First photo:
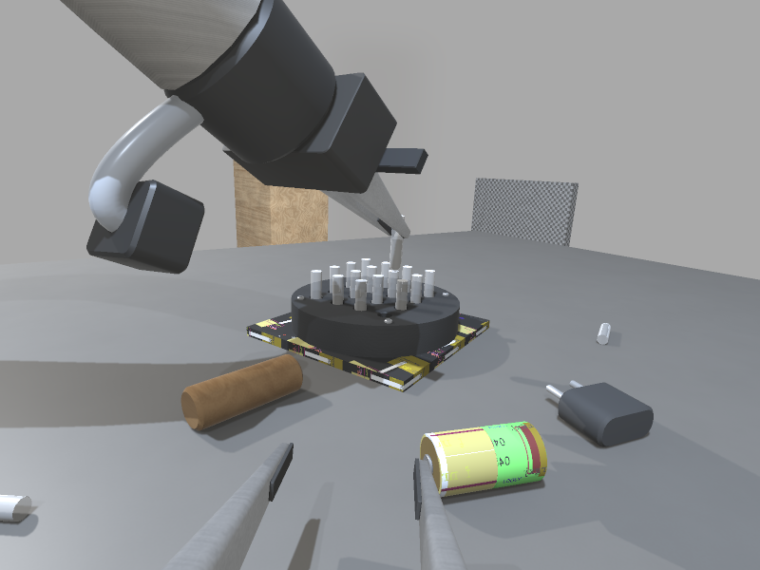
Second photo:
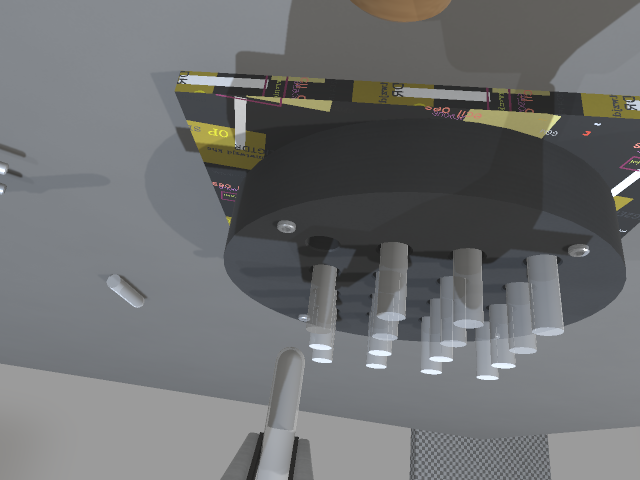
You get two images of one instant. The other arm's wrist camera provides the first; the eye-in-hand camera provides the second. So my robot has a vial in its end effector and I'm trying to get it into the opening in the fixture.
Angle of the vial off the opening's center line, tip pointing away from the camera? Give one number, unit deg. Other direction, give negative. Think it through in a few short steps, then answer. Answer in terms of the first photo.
If it were straight, the vial would be seen about 77° from end-on
It's seen about 76° from end-on
Its tail end leans 77 - 76 = 1° toward the camera, so its tip points away from the camera
Final answer: 1
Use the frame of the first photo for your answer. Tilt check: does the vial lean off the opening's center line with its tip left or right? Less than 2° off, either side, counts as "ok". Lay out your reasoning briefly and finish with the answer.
Tip at (395,271)
20 mm back along its center line: (396,244)
If it were straight, that would be at (396,244)
The difference has a component of 0.4 px right
At about 1.4 px/mm, that's 0.4 / 1.4 = 0.3 mm
Its tail end leans asin(0.3 / 20) = 1° that way, so its tip points left
Final answer: ok
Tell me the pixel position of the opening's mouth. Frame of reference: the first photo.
(385,314)
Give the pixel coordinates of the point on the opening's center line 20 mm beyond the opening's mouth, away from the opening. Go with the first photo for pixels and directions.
(386,289)
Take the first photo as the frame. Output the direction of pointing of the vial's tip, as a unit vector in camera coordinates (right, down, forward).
[-0.06, 0.96, 0.27]
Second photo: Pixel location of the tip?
(292,347)
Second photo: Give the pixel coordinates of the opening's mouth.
(323,244)
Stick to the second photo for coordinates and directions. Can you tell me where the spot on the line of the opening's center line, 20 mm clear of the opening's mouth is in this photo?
(316,302)
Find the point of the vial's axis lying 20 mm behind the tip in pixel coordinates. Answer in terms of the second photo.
(282,417)
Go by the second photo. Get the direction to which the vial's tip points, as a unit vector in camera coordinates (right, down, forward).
[0.13, -0.89, 0.44]
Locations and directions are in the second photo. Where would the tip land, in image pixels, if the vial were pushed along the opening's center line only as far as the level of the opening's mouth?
(306,245)
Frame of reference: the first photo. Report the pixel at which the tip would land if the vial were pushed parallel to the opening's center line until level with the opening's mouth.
(392,315)
